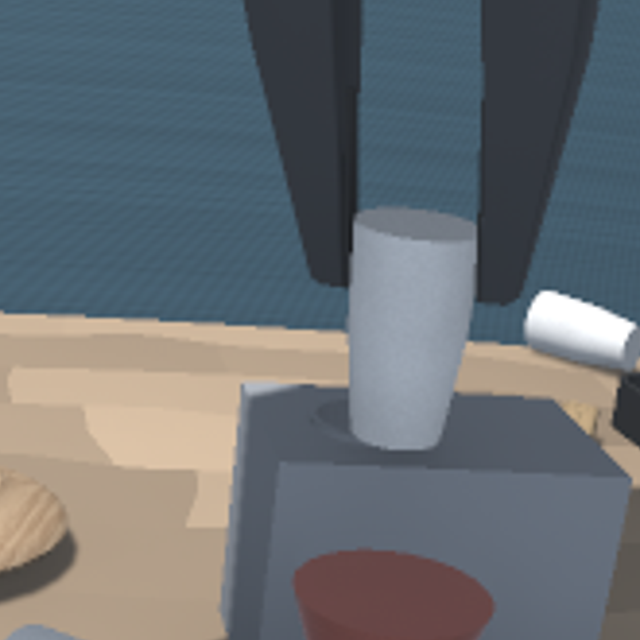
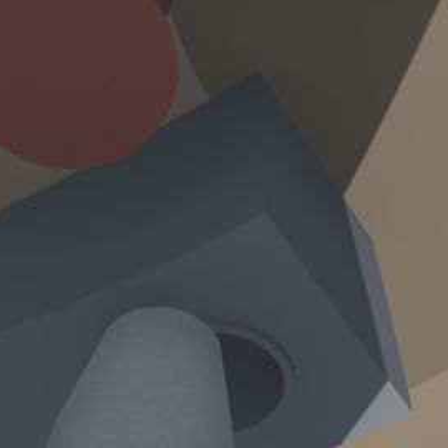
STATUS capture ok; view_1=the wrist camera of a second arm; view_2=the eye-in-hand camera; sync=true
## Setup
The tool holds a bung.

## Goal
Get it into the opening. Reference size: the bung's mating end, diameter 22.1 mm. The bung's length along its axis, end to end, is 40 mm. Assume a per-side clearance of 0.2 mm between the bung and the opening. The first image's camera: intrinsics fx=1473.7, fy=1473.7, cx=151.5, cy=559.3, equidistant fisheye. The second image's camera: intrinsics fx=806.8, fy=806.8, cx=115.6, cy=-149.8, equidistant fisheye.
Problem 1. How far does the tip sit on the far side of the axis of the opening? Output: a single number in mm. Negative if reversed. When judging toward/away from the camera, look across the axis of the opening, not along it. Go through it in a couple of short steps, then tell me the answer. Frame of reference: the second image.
The second image: tip at (160, 353), opening at (207, 386)
The first image: tip at (395, 432), opening at (373, 418)
Let g be the gap along the axis, d the offset away from the second image's camera, and s the offset to the right in the second image
s ≈ -7.3 mm
In the second image it looks -4.6 mm out along the axis: 0.69 g + 0.72 d + 0.03 s = -4.6
In the first image it looks -2.1 mm out along the axis: 0.95 g + 0.29 d + 0.11 s = -2.1
Solving: g = 0.7 mm, d = -6.8 mm
So: -6.8
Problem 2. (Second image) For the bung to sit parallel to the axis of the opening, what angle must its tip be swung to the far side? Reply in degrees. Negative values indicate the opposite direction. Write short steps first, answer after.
If it were straight, the bung would be seen about 41° from end-on
It's seen about 38° from end-on
Its back end leans 41 - 38 = 3° to the near side, so its tip points to the far side
So: -3
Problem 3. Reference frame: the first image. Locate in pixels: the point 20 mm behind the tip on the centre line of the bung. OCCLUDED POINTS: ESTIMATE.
(407, 331)
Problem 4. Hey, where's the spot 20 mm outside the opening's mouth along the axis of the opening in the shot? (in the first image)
(386, 318)
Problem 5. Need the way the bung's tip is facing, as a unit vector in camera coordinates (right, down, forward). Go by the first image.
[-0.05, 0.89, 0.46]
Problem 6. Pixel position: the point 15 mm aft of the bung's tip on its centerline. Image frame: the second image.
(148, 420)
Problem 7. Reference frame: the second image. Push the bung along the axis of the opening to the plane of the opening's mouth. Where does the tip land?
(161, 350)
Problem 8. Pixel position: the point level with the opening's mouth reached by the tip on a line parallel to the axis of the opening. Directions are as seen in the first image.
(394, 435)
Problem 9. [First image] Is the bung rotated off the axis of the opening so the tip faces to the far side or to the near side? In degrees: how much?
3° to the far side
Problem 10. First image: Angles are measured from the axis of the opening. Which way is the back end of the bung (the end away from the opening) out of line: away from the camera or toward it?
Toward it
